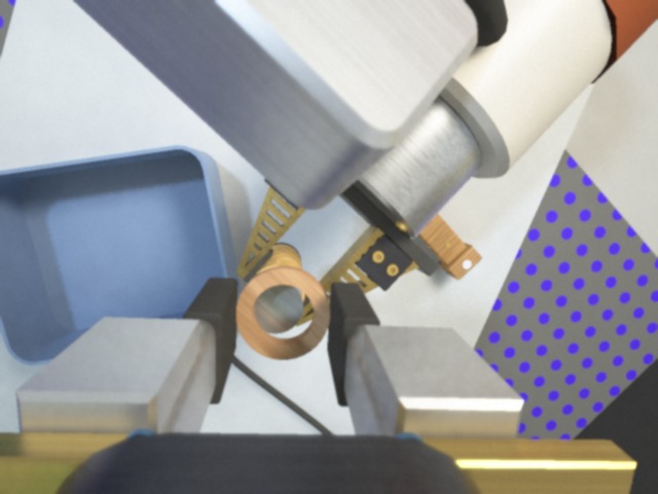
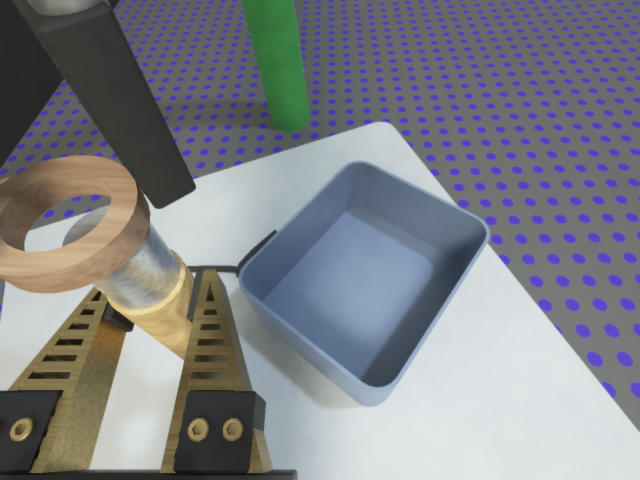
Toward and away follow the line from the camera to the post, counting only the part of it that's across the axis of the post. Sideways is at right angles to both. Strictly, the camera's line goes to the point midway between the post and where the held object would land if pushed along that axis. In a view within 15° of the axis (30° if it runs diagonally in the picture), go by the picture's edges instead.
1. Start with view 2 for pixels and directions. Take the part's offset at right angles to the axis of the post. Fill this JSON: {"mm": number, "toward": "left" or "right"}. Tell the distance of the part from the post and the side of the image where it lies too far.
{"mm": 3.2, "toward": "left"}
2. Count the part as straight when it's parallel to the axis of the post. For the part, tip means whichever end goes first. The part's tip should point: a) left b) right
b
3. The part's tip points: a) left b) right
a
